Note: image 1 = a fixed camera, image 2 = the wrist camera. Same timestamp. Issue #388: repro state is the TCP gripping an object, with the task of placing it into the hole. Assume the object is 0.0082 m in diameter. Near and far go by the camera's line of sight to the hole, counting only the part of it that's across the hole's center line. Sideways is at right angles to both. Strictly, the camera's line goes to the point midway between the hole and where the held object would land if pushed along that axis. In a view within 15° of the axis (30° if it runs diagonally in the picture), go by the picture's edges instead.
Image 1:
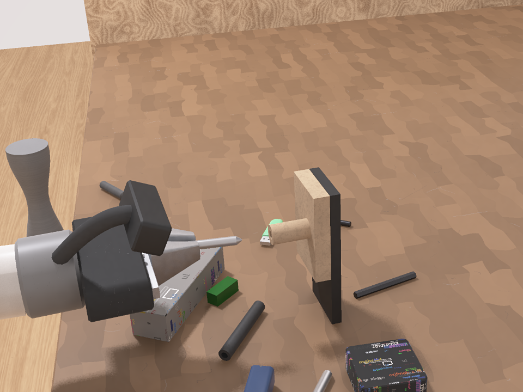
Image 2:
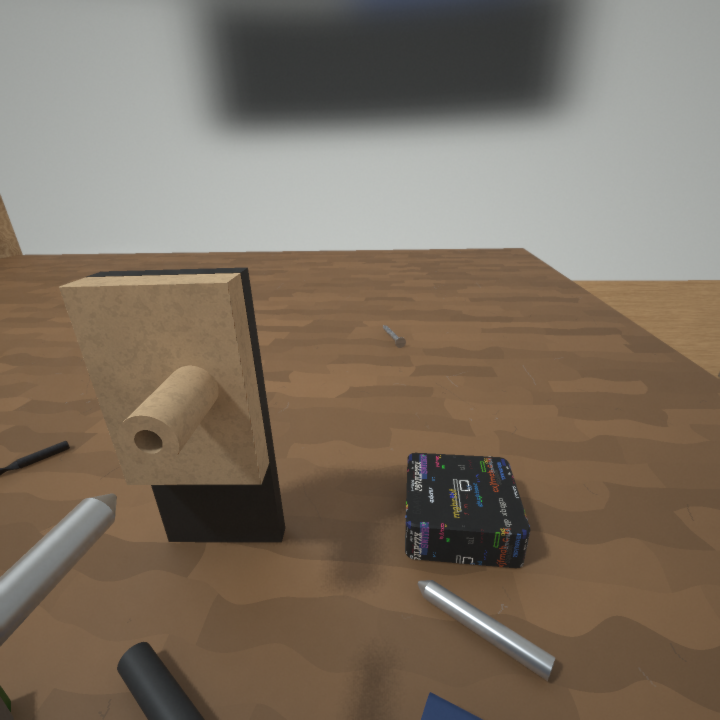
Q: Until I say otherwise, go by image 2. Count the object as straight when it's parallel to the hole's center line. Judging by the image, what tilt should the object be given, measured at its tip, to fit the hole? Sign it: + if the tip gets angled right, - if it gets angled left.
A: -5°

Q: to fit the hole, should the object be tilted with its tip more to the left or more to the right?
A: left

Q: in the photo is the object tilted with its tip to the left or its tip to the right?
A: right

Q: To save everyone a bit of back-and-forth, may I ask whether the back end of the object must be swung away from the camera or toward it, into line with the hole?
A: Toward

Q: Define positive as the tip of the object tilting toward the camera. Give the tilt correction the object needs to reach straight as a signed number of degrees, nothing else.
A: -7

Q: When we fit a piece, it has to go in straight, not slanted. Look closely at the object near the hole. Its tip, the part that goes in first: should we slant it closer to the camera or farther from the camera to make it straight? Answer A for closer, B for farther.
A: B

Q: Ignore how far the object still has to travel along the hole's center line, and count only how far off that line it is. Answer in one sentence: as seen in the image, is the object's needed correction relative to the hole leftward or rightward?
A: Its needed correction is leftward.

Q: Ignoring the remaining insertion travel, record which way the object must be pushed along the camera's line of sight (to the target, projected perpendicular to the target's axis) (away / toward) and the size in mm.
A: Away, 8 mm

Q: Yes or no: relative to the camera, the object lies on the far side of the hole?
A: No
